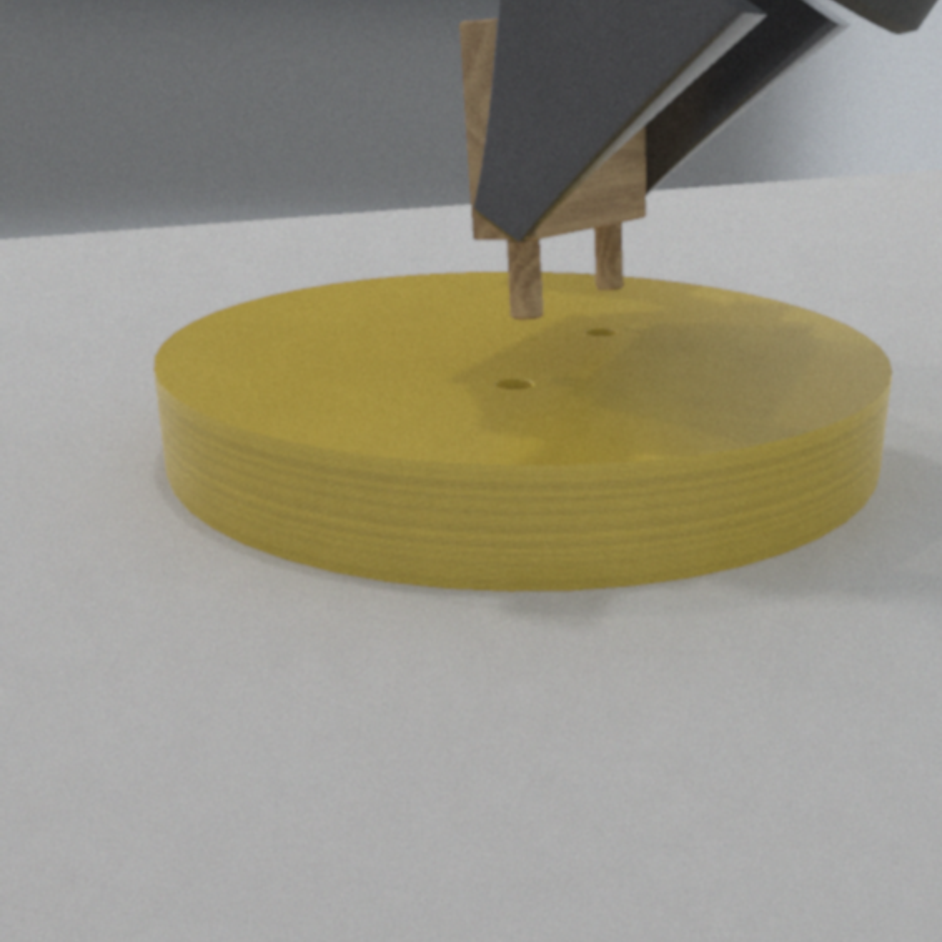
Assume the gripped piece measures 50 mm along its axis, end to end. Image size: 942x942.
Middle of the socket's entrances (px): [561, 355]
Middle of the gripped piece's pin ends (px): [571, 302]
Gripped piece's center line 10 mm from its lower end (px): [570, 251]
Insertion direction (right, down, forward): [-0.03, 0.93, 0.37]
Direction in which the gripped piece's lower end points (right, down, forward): [0.03, 0.96, 0.28]
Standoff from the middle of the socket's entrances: 9.5 mm
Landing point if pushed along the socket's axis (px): [571, 348]
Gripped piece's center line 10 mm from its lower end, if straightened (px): [572, 251]
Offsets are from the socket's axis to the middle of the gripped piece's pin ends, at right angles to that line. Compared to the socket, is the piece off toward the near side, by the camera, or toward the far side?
Toward the far side, 5.5 mm.
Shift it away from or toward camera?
Toward
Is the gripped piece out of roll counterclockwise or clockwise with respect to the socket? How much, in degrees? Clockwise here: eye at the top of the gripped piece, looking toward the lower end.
1° counterclockwise
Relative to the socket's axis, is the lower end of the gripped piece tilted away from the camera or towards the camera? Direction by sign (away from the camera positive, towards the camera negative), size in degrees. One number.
-5
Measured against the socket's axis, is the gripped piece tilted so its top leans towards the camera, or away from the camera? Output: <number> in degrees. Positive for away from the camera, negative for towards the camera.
5
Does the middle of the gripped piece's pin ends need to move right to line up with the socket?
No
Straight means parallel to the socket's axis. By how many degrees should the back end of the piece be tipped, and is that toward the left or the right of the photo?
3°, toward the right.
